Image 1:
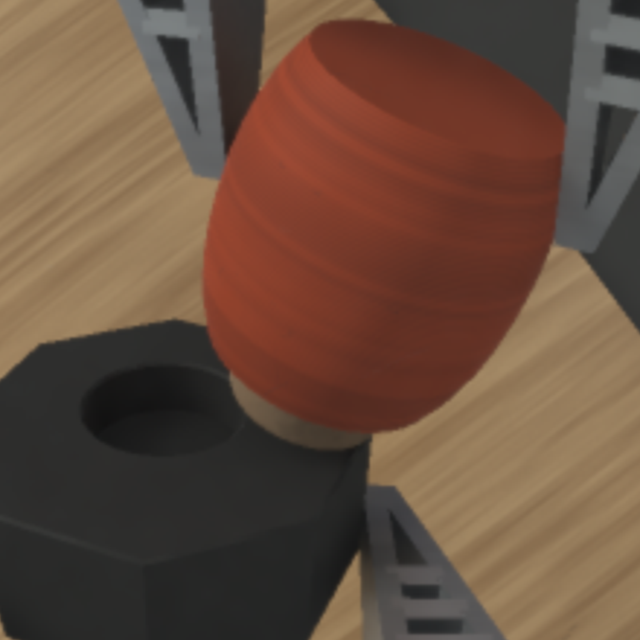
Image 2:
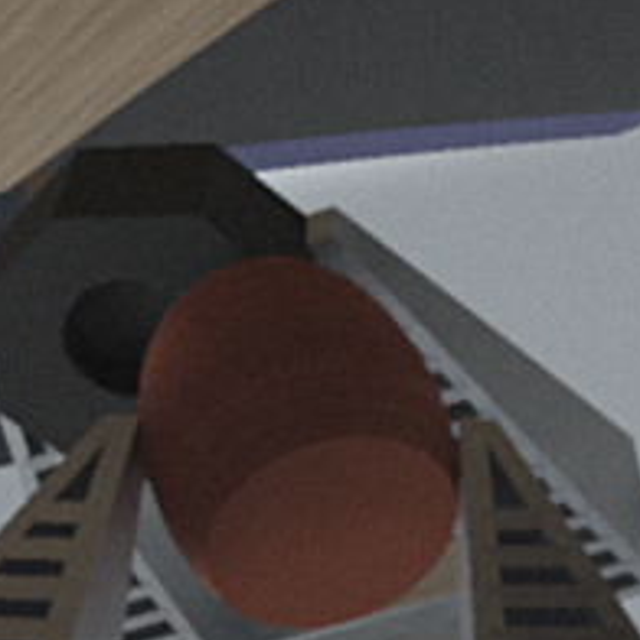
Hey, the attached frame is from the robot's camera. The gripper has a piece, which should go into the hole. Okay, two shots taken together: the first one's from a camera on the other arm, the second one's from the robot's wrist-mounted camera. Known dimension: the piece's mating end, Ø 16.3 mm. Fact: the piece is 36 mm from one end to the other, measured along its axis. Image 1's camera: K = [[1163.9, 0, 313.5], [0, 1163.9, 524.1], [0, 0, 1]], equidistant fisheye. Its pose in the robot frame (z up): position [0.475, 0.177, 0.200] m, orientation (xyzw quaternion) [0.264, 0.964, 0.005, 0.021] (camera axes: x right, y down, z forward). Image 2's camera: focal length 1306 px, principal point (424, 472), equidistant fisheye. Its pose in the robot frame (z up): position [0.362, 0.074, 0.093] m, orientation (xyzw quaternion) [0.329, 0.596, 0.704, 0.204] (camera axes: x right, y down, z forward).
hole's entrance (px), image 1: (165, 405)
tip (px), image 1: (304, 396)
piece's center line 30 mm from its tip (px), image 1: (415, 142)
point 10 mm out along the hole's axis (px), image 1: (163, 321)
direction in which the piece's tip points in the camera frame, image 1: [-0.32, 0.67, 0.67]
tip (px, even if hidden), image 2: (248, 320)
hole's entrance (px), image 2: (135, 340)
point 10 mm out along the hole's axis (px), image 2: (123, 395)
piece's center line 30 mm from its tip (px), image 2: (316, 495)
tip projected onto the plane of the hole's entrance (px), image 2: (249, 307)
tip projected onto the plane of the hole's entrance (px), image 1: (303, 415)
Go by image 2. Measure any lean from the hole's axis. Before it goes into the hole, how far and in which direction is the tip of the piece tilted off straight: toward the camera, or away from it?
5° away from the camera
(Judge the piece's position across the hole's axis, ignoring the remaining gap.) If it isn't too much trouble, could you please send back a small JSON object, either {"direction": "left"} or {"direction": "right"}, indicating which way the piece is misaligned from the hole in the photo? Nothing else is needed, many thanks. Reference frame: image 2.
{"direction": "right"}
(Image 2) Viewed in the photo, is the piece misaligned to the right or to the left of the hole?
Right
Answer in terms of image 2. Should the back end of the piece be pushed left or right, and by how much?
Left, 16°
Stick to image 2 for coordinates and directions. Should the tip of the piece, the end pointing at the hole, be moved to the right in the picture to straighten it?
Yes
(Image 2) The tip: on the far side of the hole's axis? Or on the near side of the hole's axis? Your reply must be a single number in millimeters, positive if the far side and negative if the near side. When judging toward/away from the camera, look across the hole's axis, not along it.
-7
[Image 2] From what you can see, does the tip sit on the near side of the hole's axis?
yes
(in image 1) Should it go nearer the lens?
No
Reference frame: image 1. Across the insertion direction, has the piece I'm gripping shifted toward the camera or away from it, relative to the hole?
It has shifted toward the camera.
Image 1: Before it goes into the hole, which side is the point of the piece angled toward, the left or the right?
It's angled toward the left.
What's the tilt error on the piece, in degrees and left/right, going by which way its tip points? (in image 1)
16° left
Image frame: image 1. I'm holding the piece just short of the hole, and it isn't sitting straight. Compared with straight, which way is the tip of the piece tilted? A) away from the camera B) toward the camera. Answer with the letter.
A
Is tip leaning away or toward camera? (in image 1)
away
